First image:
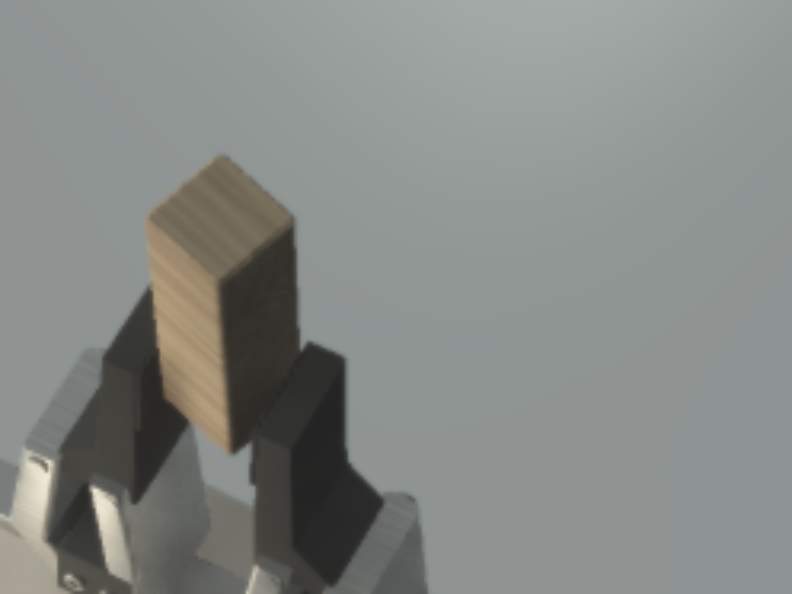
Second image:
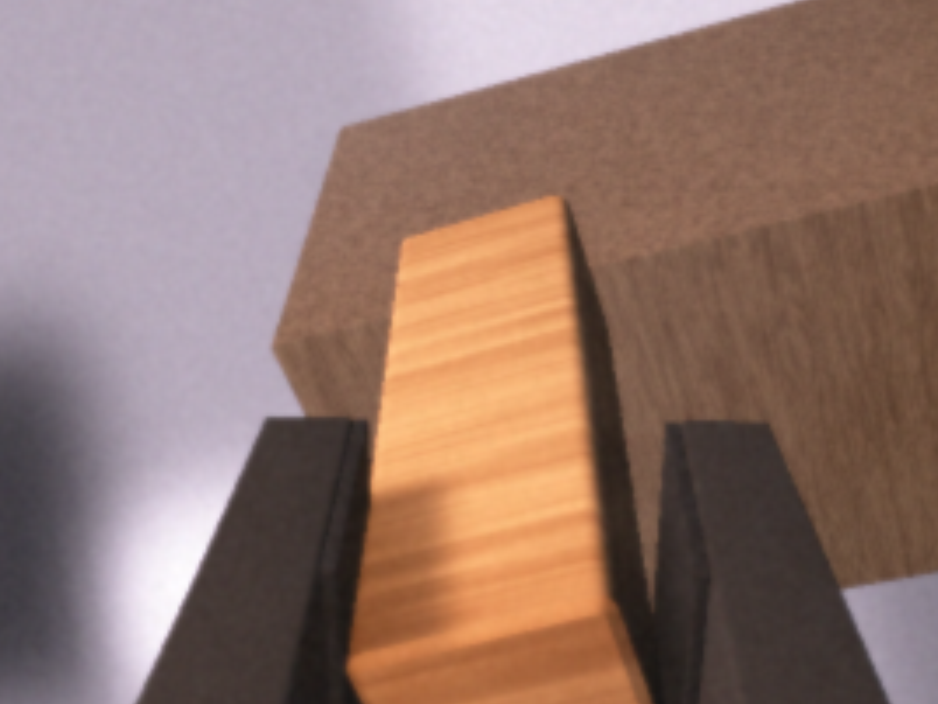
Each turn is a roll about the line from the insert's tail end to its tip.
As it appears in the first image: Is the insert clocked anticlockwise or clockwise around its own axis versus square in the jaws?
Clockwise
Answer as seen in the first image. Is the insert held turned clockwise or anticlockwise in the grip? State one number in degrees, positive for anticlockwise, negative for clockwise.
-18
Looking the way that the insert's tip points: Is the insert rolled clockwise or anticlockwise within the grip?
Anticlockwise
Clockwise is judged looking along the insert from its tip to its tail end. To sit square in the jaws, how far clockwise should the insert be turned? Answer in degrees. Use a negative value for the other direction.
-18
